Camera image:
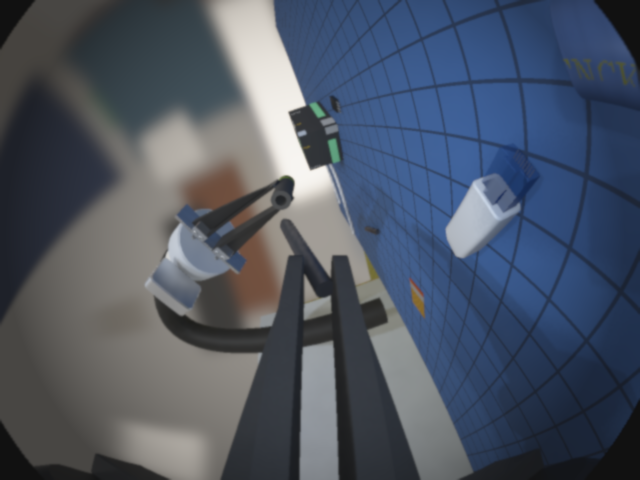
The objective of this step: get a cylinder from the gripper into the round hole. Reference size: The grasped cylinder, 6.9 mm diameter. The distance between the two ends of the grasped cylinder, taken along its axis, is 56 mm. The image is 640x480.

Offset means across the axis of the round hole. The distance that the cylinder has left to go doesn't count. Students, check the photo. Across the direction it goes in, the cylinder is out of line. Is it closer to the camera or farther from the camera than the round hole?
Closer

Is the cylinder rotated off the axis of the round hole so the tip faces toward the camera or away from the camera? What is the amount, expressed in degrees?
Away, 11.4°

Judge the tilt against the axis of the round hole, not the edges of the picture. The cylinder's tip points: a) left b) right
a

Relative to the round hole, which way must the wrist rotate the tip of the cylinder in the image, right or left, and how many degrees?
Right, 17.0 degrees

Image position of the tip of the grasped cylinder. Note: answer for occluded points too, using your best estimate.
(284, 222)

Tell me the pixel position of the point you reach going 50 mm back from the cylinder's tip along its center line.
(318, 279)

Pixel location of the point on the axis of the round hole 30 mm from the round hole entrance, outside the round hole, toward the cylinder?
(273, 224)

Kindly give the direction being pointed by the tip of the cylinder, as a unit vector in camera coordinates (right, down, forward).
[-0.34, -0.42, 0.84]

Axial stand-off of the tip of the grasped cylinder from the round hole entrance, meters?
0.0285 m

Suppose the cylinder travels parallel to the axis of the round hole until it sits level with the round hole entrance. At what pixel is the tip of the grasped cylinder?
(289, 200)
